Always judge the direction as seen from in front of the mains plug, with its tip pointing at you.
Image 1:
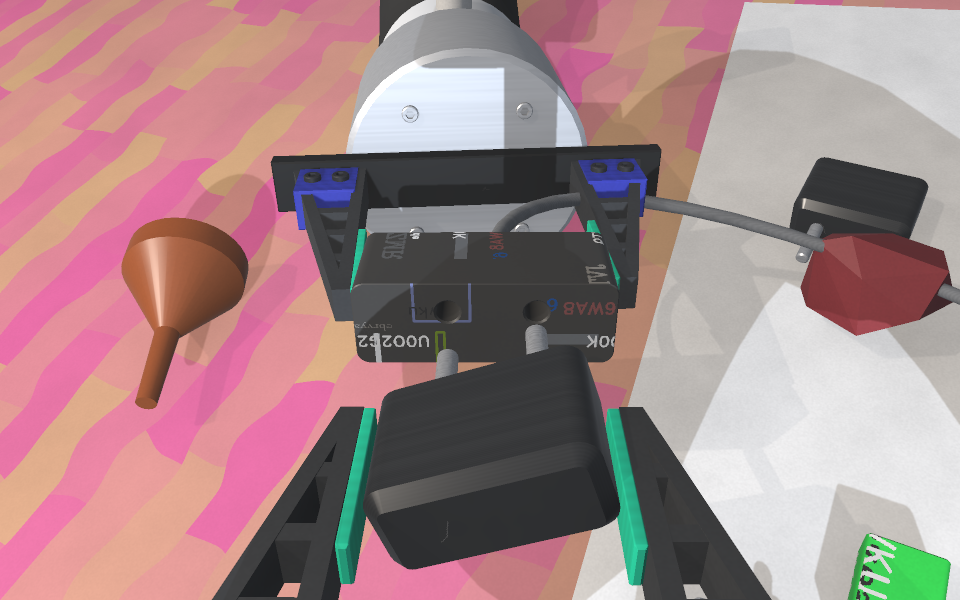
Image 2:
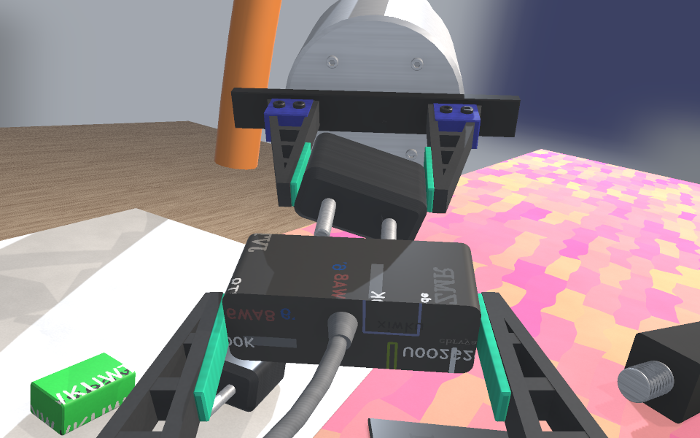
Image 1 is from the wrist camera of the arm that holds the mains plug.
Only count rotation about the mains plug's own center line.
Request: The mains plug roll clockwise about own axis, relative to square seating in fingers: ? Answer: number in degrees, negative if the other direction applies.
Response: 18

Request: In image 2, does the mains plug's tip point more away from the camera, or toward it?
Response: Toward
